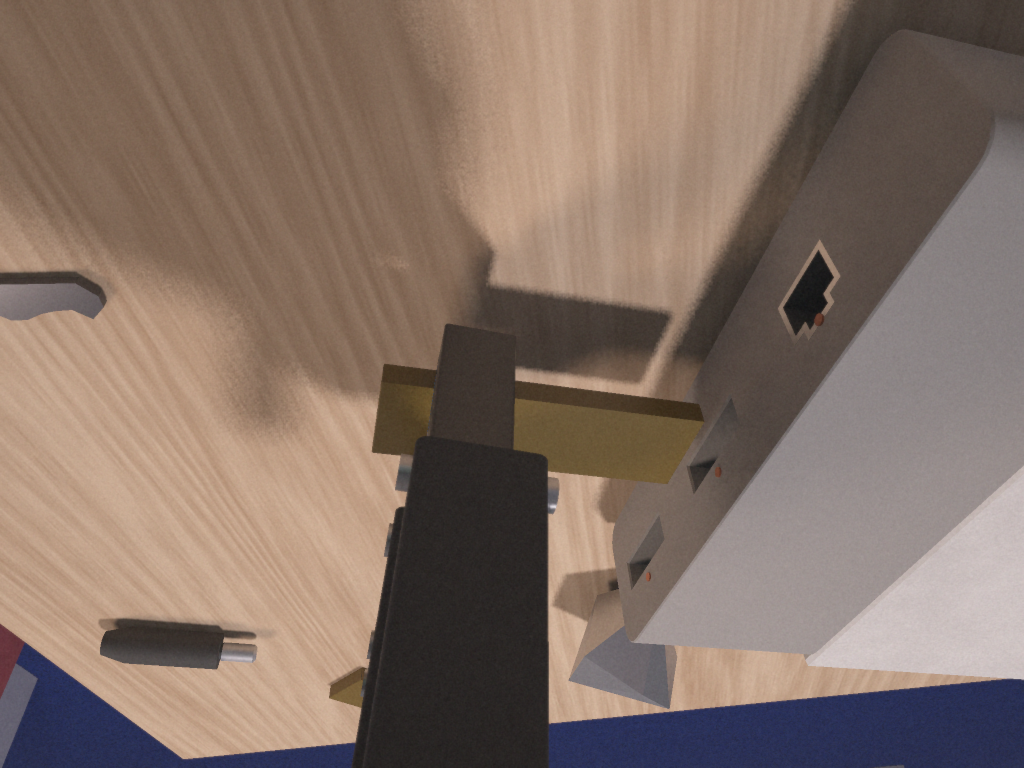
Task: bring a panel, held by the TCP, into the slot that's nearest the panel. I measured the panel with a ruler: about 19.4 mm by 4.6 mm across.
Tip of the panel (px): [683, 445]
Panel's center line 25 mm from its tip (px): [561, 431]
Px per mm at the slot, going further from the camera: 2.3
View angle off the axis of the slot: 64°
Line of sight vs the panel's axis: 66°
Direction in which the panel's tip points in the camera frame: [0.98, 0.12, 0.18]
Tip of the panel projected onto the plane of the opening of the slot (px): [711, 448]
